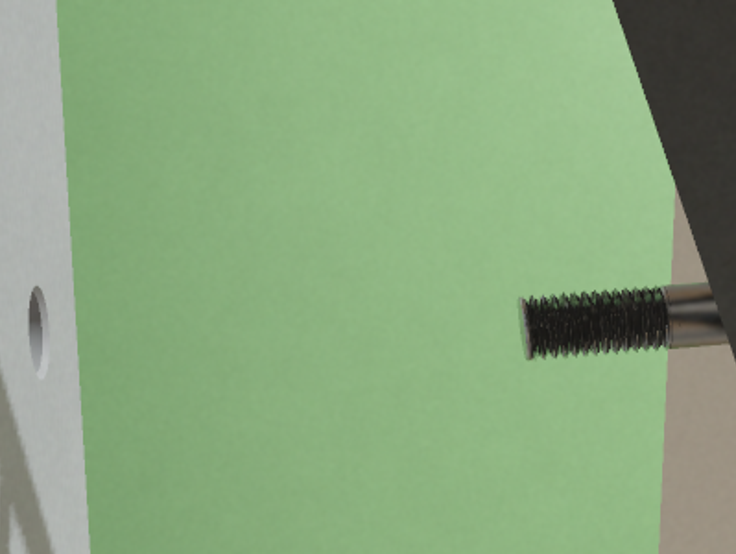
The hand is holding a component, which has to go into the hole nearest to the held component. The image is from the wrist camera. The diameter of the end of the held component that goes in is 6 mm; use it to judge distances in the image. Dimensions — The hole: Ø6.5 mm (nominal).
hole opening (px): (39, 333)
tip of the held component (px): (522, 329)
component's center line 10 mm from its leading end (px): (630, 320)
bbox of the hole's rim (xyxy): [29, 291, 48, 374]
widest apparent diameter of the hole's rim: 83 px
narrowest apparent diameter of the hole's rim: 18 px
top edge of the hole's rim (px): (37, 291)
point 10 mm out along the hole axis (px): (177, 345)
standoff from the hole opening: 38.4 mm
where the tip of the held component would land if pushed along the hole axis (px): (37, 277)
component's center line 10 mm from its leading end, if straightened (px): (628, 340)
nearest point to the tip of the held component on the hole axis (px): (520, 377)
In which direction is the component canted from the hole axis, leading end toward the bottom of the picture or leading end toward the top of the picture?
down
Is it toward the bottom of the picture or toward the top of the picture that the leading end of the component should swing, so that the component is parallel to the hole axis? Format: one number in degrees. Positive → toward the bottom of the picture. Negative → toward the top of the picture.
-10
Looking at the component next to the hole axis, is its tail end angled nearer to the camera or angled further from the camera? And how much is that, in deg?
nearer, 5°
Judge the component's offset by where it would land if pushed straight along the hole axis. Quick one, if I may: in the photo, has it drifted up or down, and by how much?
Up, 4.3 mm
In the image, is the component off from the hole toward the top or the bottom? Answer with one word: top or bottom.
top
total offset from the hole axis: 4.3 mm
